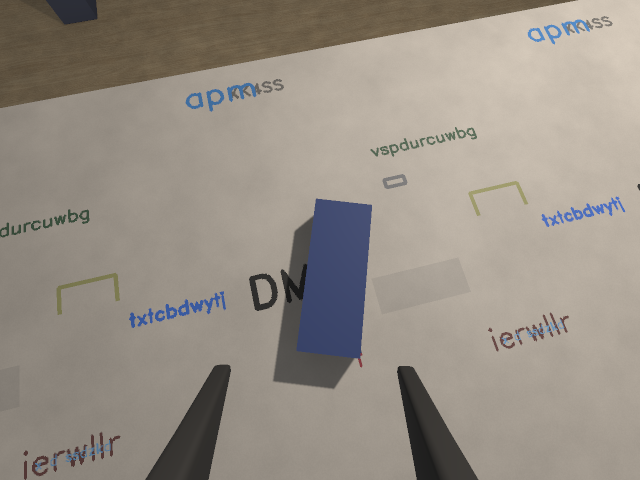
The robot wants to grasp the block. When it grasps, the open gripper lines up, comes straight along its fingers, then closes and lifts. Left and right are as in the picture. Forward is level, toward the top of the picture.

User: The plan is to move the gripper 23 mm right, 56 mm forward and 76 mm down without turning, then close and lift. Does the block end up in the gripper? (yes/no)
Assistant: yes

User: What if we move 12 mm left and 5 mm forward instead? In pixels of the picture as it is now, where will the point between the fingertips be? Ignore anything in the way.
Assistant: (285, 356)

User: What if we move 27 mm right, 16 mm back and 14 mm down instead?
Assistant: (377, 406)

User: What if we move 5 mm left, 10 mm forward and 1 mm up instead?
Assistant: (302, 344)

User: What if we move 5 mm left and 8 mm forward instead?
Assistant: (303, 347)

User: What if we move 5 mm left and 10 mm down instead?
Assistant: (301, 367)

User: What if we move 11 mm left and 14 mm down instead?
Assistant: (289, 367)

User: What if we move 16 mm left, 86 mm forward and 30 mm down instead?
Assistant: (285, 203)

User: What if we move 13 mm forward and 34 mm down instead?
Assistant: (314, 339)
